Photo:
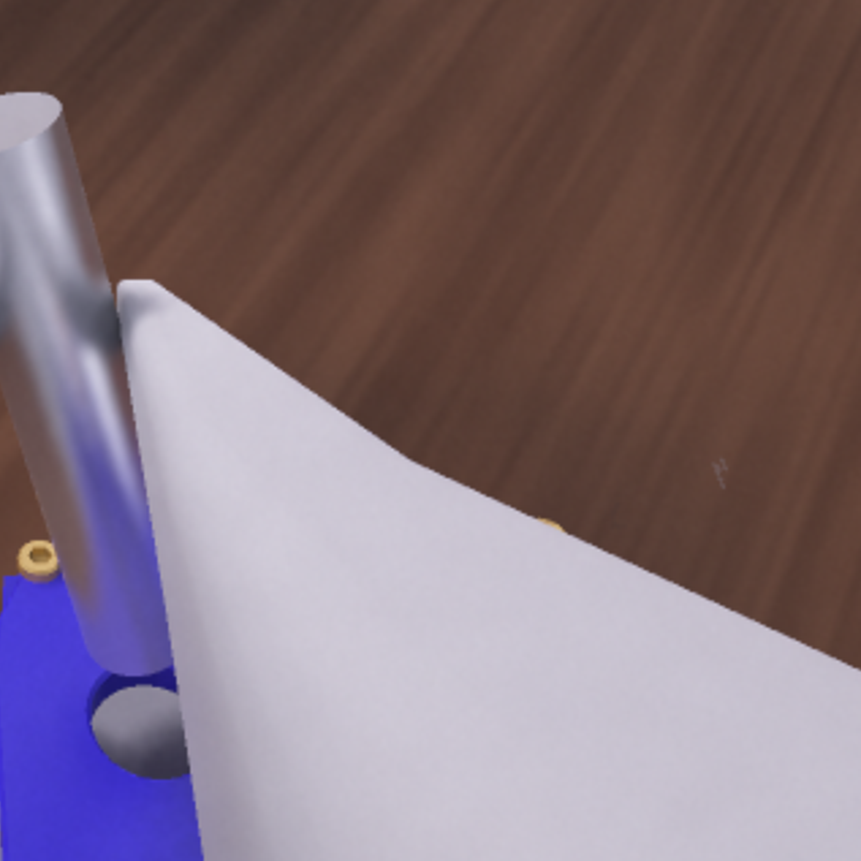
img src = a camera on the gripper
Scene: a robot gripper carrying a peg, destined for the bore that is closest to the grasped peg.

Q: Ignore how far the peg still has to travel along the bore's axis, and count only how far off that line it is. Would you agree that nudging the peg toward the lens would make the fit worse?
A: No
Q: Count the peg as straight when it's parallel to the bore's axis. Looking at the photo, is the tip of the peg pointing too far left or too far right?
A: It's pointing too far right.
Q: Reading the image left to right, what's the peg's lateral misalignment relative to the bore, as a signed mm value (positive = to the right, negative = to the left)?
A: -2.0 mm
